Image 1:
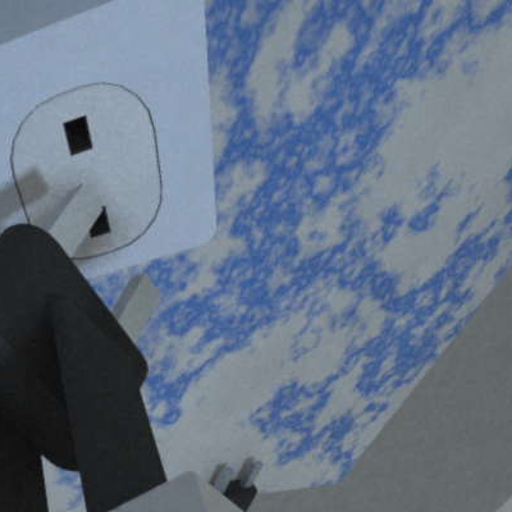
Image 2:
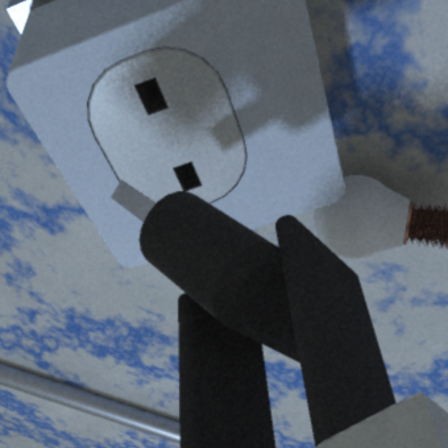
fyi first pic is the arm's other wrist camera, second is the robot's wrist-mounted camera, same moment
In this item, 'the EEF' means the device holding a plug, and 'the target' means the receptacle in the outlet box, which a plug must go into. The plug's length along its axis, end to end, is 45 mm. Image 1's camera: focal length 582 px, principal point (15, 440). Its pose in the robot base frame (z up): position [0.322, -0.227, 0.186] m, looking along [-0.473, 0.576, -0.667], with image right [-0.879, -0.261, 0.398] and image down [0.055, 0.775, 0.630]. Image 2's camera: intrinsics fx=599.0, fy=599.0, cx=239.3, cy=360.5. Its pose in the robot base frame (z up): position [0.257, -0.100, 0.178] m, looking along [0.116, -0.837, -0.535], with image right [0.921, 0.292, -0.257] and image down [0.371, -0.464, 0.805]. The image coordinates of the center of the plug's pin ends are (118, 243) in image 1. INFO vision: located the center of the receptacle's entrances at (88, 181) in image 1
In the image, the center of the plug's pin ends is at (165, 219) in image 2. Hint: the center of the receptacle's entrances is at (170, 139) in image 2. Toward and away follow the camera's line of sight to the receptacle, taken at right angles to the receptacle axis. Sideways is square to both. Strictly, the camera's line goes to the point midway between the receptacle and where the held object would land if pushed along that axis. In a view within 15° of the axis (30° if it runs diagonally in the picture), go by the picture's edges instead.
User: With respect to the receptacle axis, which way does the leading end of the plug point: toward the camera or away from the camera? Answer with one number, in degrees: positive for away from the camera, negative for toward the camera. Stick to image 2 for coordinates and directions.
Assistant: 12
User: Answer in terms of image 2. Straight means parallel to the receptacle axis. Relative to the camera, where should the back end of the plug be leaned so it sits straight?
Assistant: Away from the camera
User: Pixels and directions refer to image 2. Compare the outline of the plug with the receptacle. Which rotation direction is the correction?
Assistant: Clockwise
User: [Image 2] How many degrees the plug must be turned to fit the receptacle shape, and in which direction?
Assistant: 25° clockwise
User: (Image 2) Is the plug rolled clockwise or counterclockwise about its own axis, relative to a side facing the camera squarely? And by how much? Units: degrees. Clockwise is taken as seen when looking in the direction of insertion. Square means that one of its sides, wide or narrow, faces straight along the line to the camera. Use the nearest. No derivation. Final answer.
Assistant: counterclockwise, 3 degrees
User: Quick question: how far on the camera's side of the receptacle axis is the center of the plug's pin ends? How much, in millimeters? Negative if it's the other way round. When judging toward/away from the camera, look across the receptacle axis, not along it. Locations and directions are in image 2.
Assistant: -1.8
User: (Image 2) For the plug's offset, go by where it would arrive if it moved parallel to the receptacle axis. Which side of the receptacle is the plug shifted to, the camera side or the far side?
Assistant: The far side, 1.8 mm.
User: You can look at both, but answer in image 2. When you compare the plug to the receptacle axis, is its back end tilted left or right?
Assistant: right
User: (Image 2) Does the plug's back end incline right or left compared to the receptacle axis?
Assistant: right
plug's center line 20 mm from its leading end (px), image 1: (77, 309)
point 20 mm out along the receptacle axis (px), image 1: (101, 227)
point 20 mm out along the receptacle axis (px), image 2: (172, 187)
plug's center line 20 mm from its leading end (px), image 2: (219, 258)
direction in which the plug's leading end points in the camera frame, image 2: [-0.59, -0.51, 0.62]
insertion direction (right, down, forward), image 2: [-0.10, -0.76, 0.64]
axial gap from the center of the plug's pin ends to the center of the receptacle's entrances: 29.3 mm
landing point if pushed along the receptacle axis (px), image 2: (163, 146)
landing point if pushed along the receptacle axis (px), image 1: (97, 174)
